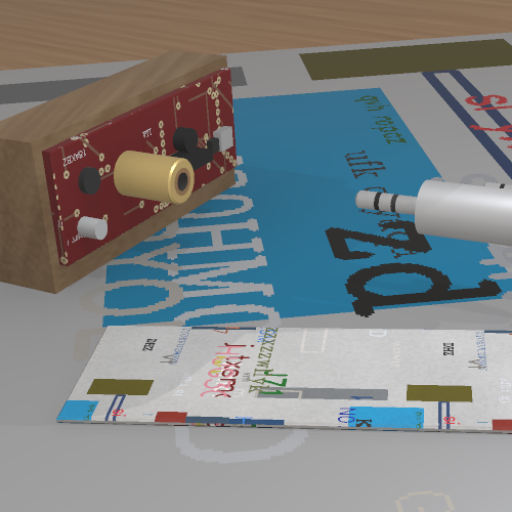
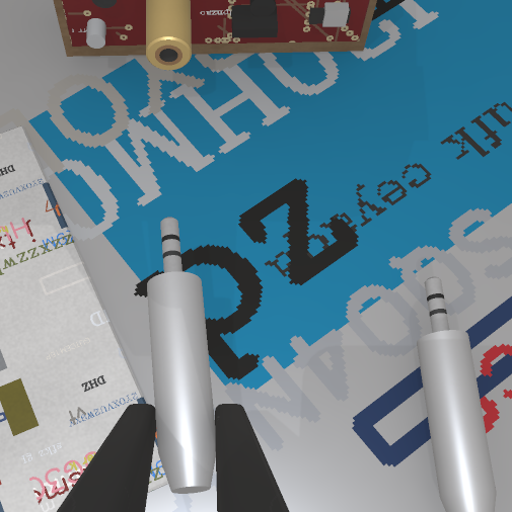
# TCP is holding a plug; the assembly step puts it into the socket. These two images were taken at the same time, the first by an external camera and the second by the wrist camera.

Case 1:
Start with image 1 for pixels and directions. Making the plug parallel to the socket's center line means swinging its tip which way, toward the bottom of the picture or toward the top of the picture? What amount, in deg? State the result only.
1° up

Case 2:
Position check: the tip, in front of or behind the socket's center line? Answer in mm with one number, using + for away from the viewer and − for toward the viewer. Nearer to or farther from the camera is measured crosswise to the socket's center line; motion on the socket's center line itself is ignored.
-1.0

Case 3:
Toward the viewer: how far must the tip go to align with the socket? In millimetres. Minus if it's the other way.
-1.0

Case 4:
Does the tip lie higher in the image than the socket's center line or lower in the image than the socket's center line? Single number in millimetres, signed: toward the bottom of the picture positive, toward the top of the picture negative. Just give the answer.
-2.0

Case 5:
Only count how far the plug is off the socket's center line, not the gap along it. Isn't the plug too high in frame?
Yes

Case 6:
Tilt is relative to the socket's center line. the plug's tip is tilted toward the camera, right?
yes

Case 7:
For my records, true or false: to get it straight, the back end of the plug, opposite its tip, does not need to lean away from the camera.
True

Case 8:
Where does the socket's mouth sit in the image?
[182, 181]

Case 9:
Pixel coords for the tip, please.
[357, 198]

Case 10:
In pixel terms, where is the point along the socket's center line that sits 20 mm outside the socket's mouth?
[260, 194]

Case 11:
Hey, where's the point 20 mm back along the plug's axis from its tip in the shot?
[453, 210]

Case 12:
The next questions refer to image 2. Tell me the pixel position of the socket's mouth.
[168, 55]

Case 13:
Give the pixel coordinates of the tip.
[169, 220]

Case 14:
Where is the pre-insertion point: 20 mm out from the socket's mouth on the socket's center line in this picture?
[169, 131]

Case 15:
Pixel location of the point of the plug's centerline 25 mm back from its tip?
[178, 337]

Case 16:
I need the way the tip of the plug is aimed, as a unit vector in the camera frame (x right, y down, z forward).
[-0.09, -0.94, 0.33]

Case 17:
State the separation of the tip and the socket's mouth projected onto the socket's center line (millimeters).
42.8

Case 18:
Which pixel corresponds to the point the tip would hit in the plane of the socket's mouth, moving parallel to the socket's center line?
[167, 47]

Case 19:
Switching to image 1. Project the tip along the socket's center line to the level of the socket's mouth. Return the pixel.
[181, 171]
